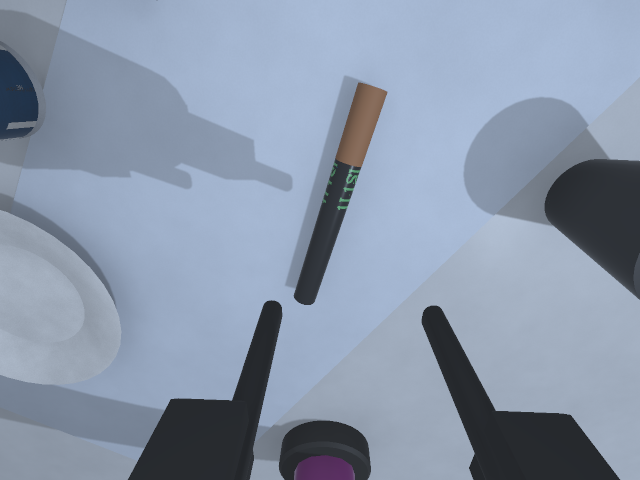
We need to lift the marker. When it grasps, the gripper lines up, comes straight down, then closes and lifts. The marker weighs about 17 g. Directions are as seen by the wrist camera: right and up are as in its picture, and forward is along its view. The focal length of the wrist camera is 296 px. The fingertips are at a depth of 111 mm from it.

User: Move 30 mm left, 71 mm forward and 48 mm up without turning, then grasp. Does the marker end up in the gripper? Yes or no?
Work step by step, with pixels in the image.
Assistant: Open fingertips: [247, 206] and [332, 208]
Their height above the table: 10 mm
Way in: a finger hits the marker at [333, 212].
Answer: No
